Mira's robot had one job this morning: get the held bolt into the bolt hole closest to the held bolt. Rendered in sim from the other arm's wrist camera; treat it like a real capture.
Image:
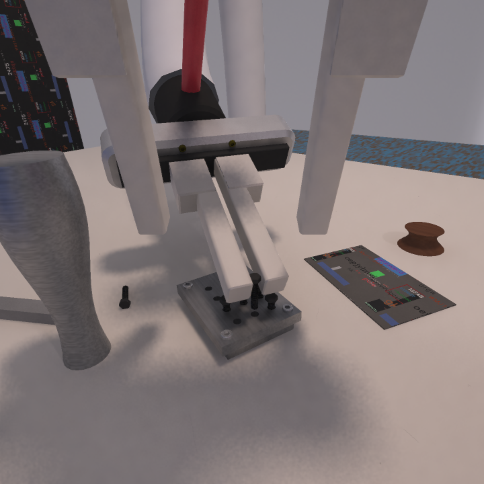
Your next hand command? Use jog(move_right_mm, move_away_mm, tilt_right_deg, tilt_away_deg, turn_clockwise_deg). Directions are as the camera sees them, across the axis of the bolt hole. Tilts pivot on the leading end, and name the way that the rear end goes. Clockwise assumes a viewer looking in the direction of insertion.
jog(0.1, 0.1, -1, -1, 0)
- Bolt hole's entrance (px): (254, 314)
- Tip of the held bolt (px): (254, 307)
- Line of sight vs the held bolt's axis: 53°
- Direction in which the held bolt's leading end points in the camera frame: [0.02, 0.90, 0.43]
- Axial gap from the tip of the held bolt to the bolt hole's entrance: 4.4 mm
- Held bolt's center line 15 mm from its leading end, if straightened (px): (253, 284)
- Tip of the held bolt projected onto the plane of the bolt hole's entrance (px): (254, 314)
